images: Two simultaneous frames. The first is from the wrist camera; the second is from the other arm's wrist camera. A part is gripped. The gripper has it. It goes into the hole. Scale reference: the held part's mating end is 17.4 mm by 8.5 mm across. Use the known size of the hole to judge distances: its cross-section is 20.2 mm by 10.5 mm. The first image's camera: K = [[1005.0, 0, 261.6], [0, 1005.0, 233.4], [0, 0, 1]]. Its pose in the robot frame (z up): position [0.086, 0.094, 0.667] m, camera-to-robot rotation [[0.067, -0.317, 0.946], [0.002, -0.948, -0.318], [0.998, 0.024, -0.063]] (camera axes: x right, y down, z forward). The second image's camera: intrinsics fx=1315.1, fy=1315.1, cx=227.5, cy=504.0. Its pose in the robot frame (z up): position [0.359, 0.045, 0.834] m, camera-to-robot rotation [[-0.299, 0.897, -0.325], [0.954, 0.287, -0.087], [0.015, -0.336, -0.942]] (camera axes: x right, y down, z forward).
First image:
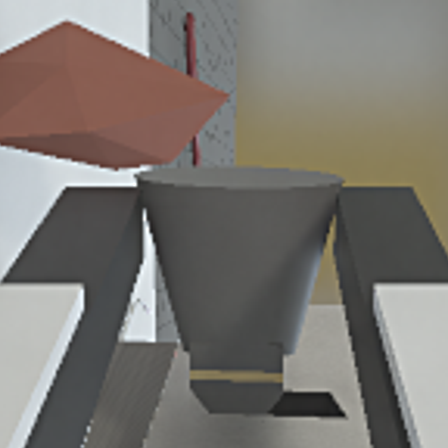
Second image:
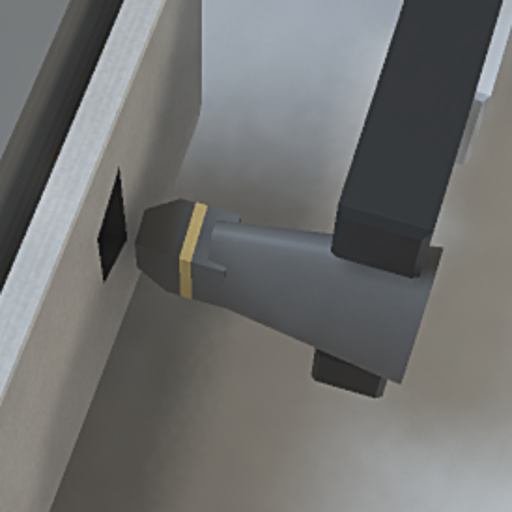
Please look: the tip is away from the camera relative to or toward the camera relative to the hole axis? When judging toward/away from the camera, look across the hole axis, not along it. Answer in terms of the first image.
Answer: Toward

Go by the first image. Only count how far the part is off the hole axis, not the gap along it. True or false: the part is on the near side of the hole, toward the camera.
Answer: True
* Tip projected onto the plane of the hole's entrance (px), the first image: (238, 416)
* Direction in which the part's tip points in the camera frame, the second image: [-0.95, -0.29, 0.09]
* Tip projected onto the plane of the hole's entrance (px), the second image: (129, 238)

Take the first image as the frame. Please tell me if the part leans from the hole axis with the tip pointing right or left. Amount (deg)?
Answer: 0 deg
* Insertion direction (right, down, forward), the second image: [-0.95, -0.29, 0.09]
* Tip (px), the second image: (141, 241)
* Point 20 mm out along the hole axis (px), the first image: (298, 310)
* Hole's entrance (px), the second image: (112, 232)
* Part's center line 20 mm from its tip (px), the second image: (261, 275)
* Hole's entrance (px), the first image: (297, 403)
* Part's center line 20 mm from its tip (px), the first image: (238, 311)
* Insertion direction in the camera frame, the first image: [0.00, 0.95, 0.32]
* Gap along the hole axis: 2.0 mm

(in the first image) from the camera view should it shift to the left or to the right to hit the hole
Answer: to the right
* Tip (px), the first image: (238, 407)

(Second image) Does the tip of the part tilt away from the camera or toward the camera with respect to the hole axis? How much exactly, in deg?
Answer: 0 deg
